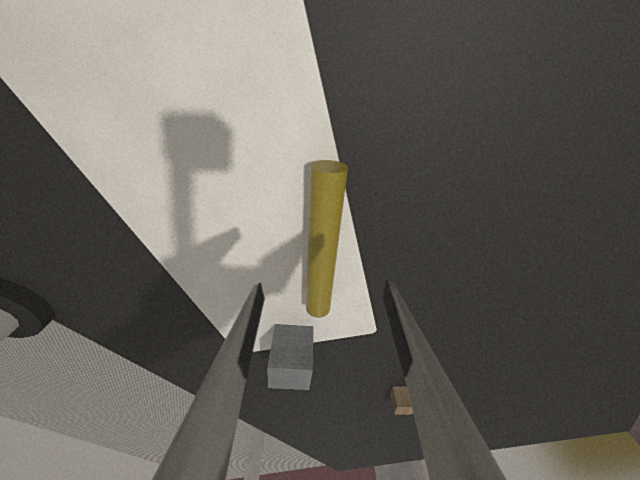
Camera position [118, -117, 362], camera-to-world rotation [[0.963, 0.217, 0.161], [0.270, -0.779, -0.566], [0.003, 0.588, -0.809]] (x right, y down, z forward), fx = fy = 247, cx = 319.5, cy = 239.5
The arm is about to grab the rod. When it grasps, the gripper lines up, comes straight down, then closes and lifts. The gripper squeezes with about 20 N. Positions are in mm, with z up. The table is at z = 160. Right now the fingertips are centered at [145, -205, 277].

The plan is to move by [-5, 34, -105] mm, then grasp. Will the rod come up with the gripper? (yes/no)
no

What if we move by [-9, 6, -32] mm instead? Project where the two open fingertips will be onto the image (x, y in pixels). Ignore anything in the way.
[259, 240] and [363, 238]

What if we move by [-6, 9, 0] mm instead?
[252, 275] and [379, 273]
